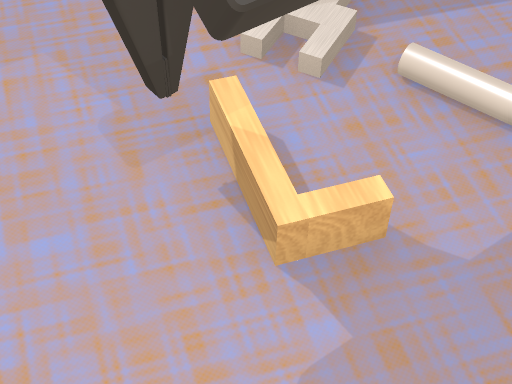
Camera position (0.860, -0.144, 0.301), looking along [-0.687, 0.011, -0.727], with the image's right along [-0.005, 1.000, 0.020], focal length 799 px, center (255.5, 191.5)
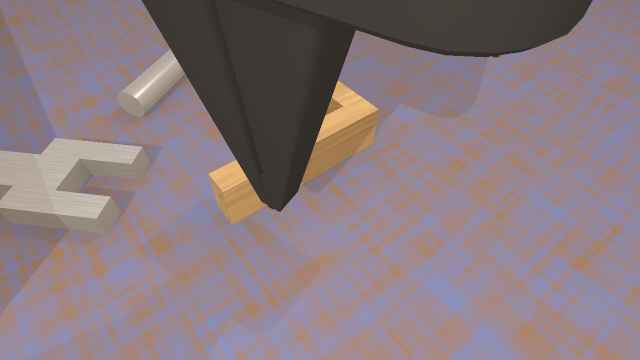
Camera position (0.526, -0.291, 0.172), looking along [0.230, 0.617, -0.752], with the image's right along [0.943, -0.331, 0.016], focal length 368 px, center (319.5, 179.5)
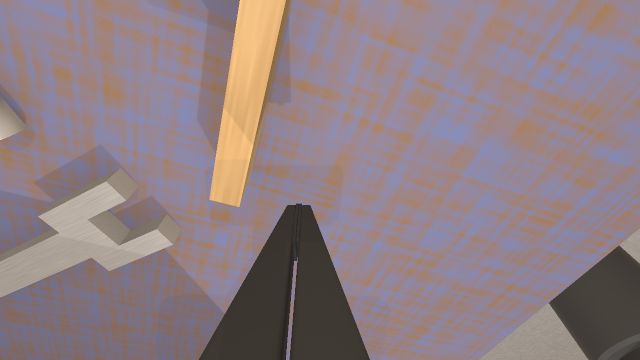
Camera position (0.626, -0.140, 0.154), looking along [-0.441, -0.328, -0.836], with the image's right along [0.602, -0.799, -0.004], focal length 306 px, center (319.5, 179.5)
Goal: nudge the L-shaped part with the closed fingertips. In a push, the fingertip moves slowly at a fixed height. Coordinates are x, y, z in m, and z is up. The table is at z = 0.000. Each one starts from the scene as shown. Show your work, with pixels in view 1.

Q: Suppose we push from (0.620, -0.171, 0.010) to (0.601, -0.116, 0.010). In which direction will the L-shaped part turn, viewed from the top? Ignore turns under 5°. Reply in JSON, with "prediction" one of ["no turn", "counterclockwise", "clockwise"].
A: Center of mass: (278, 178)
Path: (189, 244) to (304, 216)
Looking along the push, its line passes 0.024 m right of the center of mass.
Pushing on the right turns it counterclockwise.
Answer: {"prediction": "counterclockwise"}

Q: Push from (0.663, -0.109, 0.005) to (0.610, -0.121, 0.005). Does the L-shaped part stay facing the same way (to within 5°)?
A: Center of mass: (278, 178)
Path: (324, 329) to (293, 236)
The line of the push goes through the center of mass.
That leaves almost no lever to turn it.
Answer: Yes.

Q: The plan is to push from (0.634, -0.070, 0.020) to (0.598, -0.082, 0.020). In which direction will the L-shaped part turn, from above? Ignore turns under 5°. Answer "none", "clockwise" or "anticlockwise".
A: Center of mass: (278, 178)
Path: (411, 258) to (376, 200)
Looking along the push, its line passes 0.038 m right of the center of mass.
Pushing on the right turns it counterclockwise.
Answer: anticlockwise

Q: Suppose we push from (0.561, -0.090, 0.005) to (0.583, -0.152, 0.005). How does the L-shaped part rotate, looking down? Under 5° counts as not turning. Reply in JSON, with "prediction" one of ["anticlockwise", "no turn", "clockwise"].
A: Center of mass: (278, 178)
Path: (351, 166) to (231, 194)
Looking along the push, its line passes 0.005 m right of the center of mass.
Pushing on the right turns it counterclockwise.
Answer: {"prediction": "anticlockwise"}
